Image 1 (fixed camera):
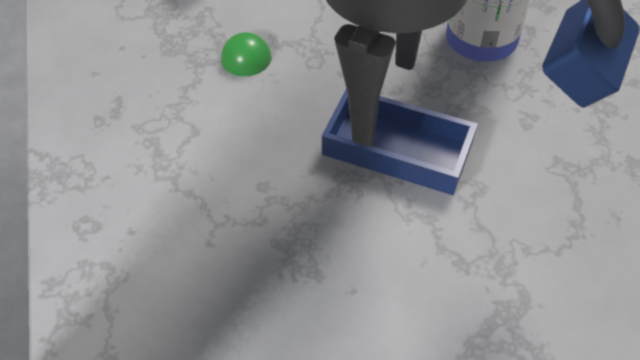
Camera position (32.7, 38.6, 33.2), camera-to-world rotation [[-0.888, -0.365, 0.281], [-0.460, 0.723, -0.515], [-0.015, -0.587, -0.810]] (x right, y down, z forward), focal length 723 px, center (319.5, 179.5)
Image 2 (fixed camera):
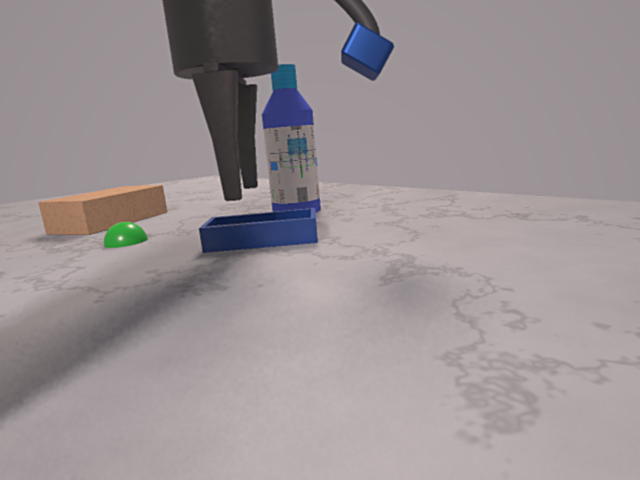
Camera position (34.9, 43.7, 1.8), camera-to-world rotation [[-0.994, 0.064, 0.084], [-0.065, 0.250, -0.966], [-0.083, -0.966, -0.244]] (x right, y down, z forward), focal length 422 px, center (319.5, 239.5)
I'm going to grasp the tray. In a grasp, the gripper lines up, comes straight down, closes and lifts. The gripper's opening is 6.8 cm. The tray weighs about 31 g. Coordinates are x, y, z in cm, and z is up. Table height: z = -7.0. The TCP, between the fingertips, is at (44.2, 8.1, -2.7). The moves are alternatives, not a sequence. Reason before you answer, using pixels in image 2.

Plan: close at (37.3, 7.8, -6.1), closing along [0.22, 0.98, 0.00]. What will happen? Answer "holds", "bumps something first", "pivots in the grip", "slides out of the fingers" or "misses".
Open fingertips: (314, 235) and (335, 217)
Their height above the table: 0.9 cm
Way in: clear.
The fingers overlap it by 1.2 cm from their tips.
They meet a corner or a slope.
That's too steep for friction to hold.
Answer: slides out of the fingers

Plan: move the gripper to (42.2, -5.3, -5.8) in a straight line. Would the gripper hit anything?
Path of the gripper's tip: (243, 193) to (290, 201)
Height above the table: 4.3 cm to 1.2 cm
After 6.1 cm, a finger hits the bottle at (275, 112).
Answer: Yes

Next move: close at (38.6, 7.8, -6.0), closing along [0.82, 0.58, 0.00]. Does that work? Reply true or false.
Open fingertips: (276, 233) and (343, 219)
Their height above the table: 1.0 cm
Way in: a finger hits the tray at (271, 222).
Answer: false

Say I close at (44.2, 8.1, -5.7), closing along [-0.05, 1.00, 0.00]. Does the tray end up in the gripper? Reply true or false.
Open fingertips: (239, 237) and (254, 219)
Their height above the table: 1.3 cm
Way in: clear.
The fingers overlap it by 0.8 cm from their tips.
Width at the pads: 4.8 cm
Once gripped, the pads press on it head-on.
Weight: about 31 g
Center of mass: (262, 232), 1.3 cm horizontally from the middle of where it's gripped
The pads can hold that.
Answer: true

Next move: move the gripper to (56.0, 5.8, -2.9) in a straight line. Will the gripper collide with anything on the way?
Path of the gripper's tip: (243, 193) to (125, 200)
Height above the table: 4.3 cm to 4.1 cm
Nothing is in the way.
Answer: No

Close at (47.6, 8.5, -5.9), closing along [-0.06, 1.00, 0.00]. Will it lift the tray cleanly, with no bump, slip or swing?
Open fingertips: (197, 243) and (217, 225)
Their height above the table: 1.1 cm
Way in: clear.
The fingers overlap it by 1.1 cm from their tips.
Width at the pads: 4.8 cm
Once gripped, the pads press on it head-on.
Weight: about 31 g
Center of mass: (262, 232), 4.6 cm horizontally from the middle of where it's gripped
The pads can hold that.
Answer: Yes

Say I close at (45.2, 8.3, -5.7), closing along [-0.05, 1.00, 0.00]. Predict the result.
Open fingertips: (226, 237) and (243, 220)
Their height above the table: 1.3 cm
Way in: clear.
The fingers overlap it by 0.8 cm from their tips.
Width at the pads: 4.9 cm
Once gripped, the pads press on it head-on.
Weight: about 31 g
Center of mass: (262, 232), 2.3 cm horizontally from the middle of where it's gripped
The pads can hold that.
Answer: It's held firmly, and lifts cleanly.

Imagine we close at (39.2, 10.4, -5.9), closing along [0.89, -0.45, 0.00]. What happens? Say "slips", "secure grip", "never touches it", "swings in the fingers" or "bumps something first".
Open fingertips: (268, 230) and (338, 234)
Their height above the table: 1.1 cm
Way in: clear.
The fingers overlap it by 1.0 cm from their tips.
Width at the pads: 2.5 cm
Once gripped, the pads press on it head-on.
Weight: about 31 g
Center of mass: (262, 232), 3.7 cm horizontally from the middle of where it's gripped
The pads can hold that.
Answer: secure grip
